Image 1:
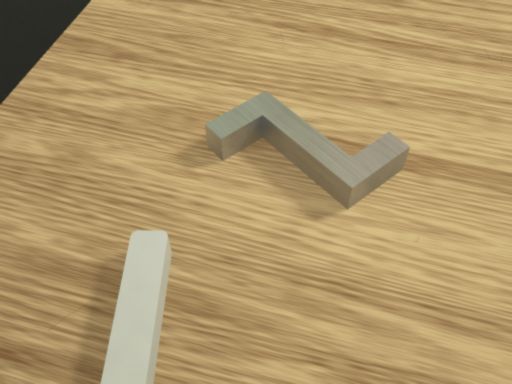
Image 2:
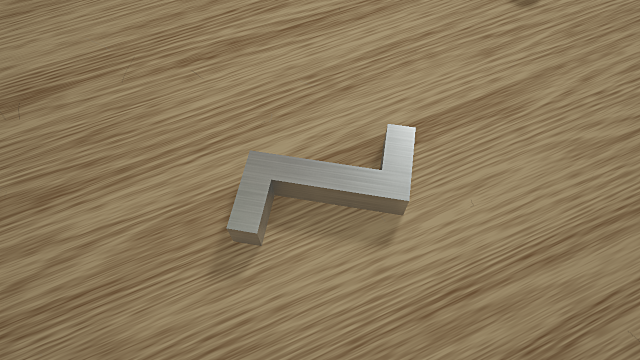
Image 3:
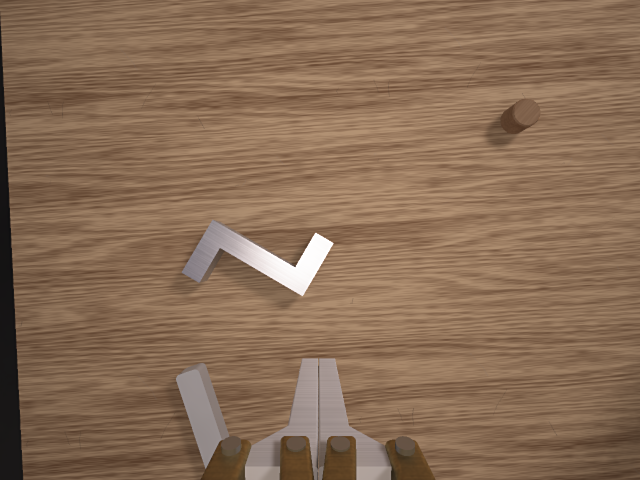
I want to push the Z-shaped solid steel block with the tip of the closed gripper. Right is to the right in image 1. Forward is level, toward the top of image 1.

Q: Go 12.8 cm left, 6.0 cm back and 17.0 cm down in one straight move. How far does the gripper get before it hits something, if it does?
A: About 19.8 cm
